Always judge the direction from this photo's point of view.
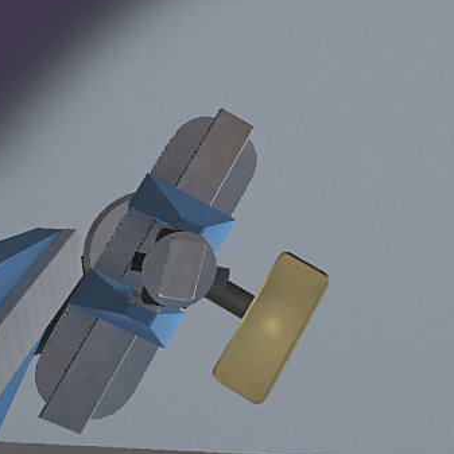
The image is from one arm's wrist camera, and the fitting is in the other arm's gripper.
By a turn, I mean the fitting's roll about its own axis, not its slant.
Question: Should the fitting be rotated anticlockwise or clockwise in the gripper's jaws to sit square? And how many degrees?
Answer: clockwise, 15 degrees
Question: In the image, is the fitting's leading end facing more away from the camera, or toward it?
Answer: toward
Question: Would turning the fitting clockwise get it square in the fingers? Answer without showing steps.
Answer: yes
